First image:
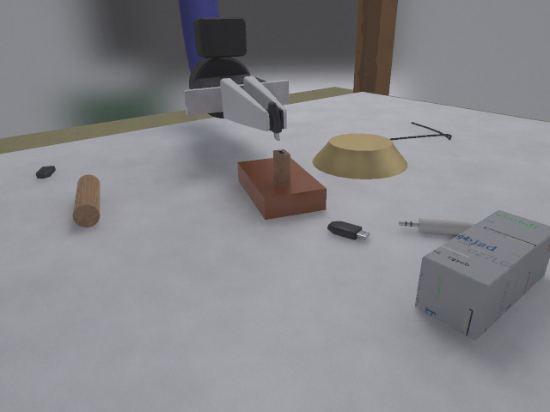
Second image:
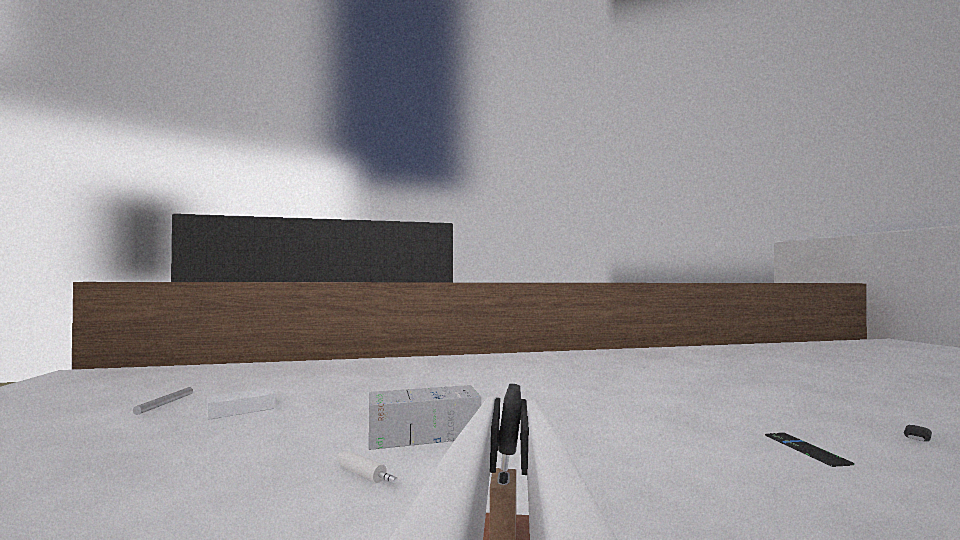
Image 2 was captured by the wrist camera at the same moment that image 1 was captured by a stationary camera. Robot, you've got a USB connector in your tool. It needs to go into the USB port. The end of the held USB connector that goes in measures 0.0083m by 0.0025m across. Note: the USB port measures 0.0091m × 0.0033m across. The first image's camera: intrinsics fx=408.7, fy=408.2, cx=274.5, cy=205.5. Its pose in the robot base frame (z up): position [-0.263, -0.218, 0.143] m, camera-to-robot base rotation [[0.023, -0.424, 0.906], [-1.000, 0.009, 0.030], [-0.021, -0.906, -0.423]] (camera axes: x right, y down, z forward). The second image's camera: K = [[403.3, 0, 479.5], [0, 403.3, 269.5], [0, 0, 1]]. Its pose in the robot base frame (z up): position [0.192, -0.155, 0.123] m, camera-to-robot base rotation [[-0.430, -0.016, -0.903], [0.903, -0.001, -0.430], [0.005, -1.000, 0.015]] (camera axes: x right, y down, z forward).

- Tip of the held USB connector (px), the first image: [277, 139]
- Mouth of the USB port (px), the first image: [281, 152]
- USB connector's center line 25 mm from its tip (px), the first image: [272, 108]
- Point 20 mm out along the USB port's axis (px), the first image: [281, 127]
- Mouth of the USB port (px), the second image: [503, 477]
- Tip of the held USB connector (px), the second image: [504, 466]
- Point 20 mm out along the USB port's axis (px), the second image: [503, 425]
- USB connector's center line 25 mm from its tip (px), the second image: [513, 398]
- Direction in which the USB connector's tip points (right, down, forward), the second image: [-0.13, 0.99, -0.01]
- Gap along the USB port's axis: 8 mm
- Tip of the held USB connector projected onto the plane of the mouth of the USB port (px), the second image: [504, 489]
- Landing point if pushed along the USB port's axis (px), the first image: [277, 149]
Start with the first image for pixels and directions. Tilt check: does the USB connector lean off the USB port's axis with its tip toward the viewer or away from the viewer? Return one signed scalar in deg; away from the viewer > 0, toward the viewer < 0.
+3
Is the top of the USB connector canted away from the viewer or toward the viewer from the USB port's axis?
Toward
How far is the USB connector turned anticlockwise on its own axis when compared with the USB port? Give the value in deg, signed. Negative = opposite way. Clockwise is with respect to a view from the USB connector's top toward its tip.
+1
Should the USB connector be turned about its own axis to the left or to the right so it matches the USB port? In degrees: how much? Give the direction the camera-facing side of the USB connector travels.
Left, 1 degree
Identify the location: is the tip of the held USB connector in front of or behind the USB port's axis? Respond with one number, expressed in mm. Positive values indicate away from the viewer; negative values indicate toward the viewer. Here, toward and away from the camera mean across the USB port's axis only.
+8
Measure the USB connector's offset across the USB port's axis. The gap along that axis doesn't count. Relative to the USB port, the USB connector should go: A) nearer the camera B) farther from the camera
A
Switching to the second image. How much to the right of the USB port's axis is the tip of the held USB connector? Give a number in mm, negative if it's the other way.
0
